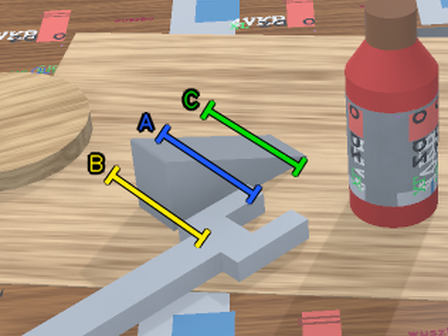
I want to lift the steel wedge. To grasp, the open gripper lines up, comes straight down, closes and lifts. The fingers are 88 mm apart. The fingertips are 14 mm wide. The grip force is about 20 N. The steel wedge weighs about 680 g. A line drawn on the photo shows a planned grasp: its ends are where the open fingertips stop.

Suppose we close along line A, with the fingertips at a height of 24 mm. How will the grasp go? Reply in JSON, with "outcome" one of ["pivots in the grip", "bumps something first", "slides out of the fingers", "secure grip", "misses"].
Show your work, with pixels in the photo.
Open fingertips: (162, 133) and (254, 194)
Way in: clear.
The fingers overlap it by 11 mm from their tips.
Width at the pads: 33 mm
Once gripped, the pads press on it head-on.
Weight: about 680 g
Center of mass: (202, 171), 1 mm horizontally from the middle of where it's gripped
The pads can hold that.
Answer: {"outcome": "secure grip"}
